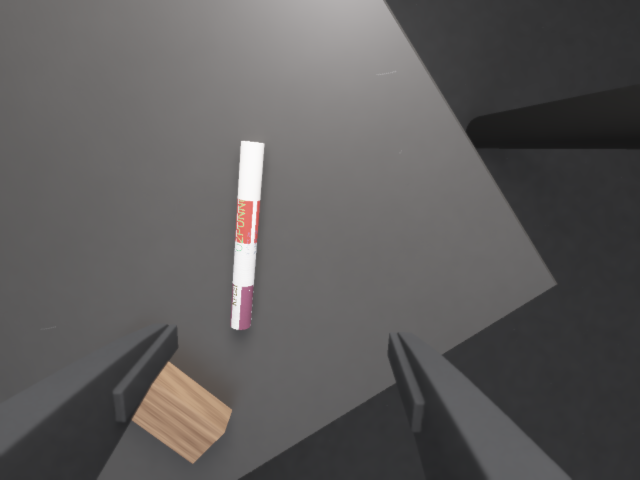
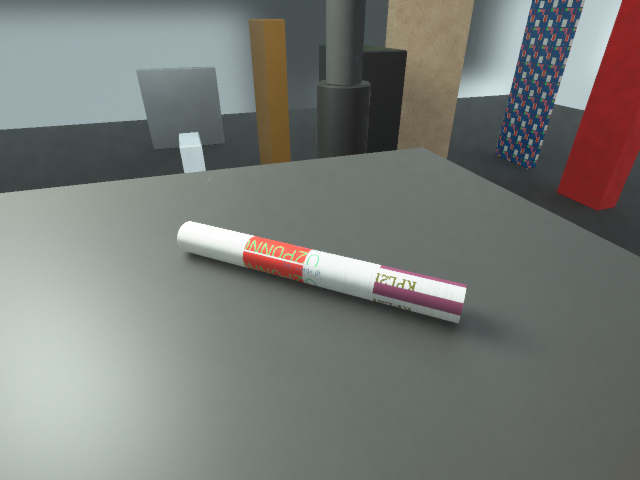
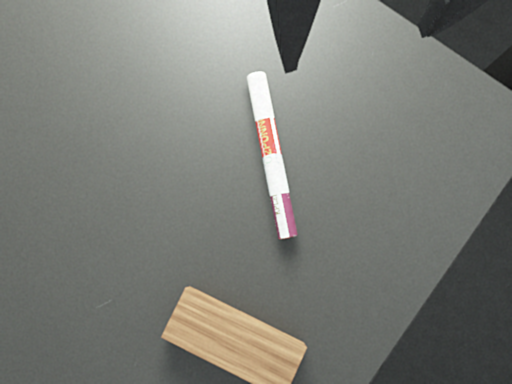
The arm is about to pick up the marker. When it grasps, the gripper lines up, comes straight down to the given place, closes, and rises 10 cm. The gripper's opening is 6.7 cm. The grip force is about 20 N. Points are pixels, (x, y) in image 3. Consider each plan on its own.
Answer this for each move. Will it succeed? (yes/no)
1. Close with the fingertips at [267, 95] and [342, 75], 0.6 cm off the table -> no
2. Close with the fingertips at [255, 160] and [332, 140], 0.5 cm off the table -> yes
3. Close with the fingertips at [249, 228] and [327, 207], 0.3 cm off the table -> yes
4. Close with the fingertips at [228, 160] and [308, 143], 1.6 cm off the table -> no
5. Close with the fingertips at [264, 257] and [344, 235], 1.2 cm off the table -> no
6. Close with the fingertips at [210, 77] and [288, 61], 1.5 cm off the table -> no
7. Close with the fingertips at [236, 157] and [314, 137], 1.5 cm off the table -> no
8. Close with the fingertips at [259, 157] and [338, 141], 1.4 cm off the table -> no
